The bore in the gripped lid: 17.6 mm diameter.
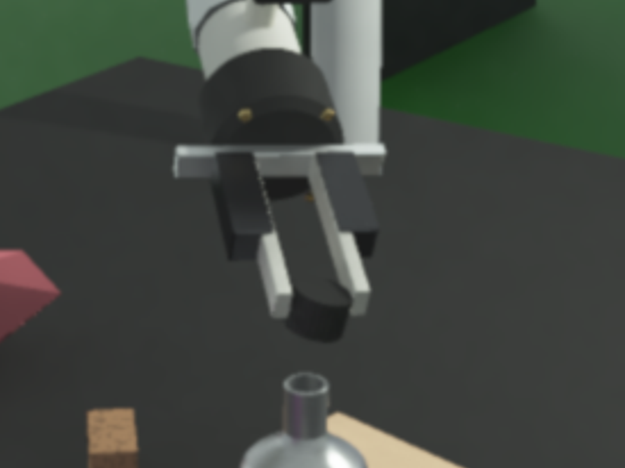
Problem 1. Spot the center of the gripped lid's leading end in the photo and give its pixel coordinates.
(312, 326)
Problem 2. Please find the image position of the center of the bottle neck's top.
(306, 383)
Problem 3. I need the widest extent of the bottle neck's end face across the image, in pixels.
44 px
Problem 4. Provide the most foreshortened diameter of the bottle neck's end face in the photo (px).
21 px
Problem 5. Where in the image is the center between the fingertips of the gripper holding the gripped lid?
(321, 304)
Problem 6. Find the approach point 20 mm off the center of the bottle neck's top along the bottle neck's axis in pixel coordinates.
(307, 337)
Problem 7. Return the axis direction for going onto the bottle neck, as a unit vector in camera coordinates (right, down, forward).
[-0.01, 0.91, 0.41]
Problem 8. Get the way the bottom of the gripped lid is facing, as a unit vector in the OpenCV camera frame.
[-0.25, 0.88, 0.40]
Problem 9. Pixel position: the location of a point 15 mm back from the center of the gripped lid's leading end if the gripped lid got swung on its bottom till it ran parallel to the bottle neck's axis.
(313, 290)
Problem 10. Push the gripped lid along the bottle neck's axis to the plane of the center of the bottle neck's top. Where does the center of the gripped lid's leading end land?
(311, 384)
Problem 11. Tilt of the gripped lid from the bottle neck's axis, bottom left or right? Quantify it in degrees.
left, 14°
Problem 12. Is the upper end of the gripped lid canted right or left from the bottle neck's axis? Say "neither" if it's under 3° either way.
right
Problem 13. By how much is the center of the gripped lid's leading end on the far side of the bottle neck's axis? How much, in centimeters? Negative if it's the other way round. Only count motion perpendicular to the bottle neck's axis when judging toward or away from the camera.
-0.08
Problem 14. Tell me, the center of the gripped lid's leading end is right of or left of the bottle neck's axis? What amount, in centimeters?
right, 0.20 cm
